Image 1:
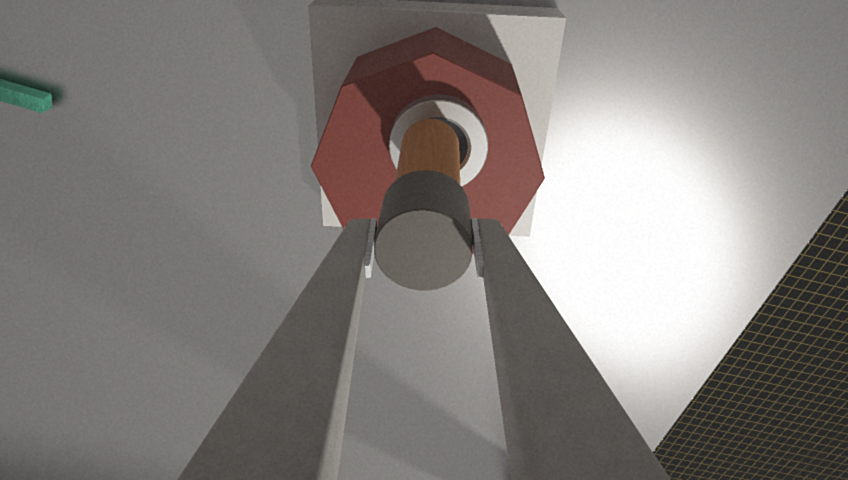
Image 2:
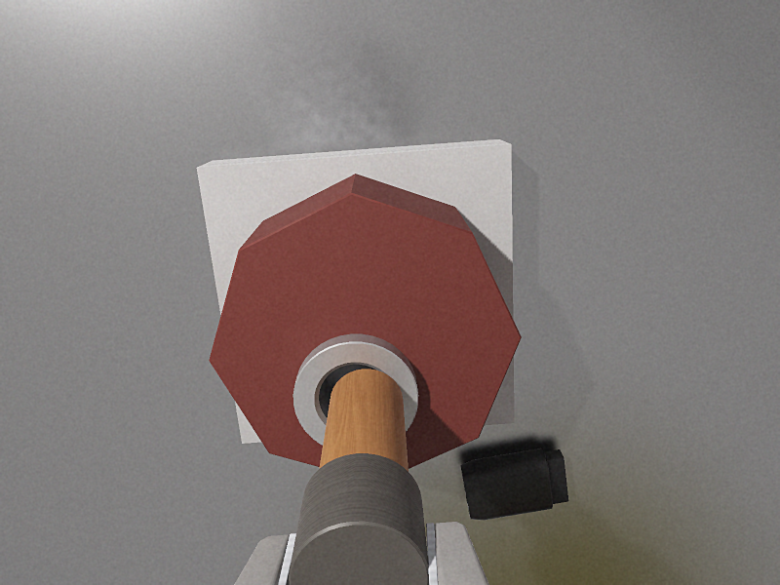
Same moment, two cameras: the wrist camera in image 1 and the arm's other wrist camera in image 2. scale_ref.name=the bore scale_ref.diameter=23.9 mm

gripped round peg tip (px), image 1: (430, 146)
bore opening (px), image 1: (438, 148)
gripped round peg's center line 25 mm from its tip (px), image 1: (428, 173)
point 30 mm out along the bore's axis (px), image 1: (436, 181)
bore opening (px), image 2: (355, 400)
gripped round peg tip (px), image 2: (366, 402)
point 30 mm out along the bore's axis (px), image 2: (352, 451)
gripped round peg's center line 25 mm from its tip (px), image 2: (364, 444)
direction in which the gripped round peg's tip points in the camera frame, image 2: [-0.02, -0.31, 0.95]
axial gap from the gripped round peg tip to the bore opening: 0.2 mm
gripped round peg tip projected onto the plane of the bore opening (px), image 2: (366, 401)
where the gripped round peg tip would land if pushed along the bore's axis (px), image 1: (430, 146)
